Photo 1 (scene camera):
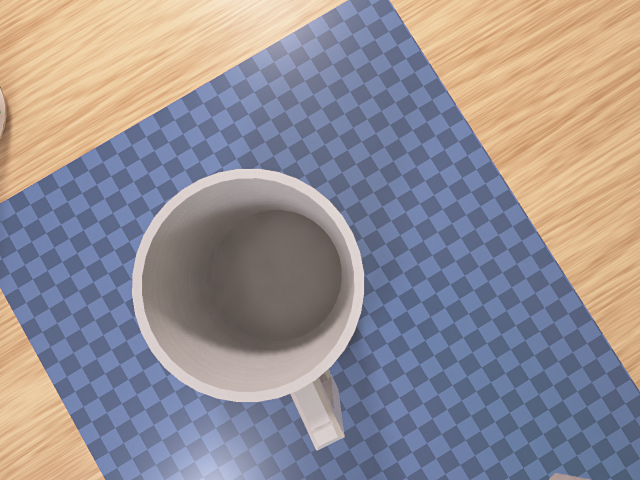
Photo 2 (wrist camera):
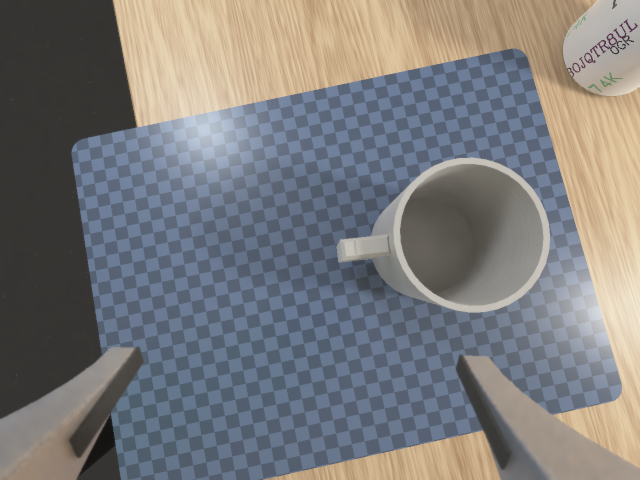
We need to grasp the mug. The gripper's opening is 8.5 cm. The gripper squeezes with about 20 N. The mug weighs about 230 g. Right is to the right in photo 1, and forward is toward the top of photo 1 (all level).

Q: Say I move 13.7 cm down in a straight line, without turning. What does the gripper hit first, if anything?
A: Nothing
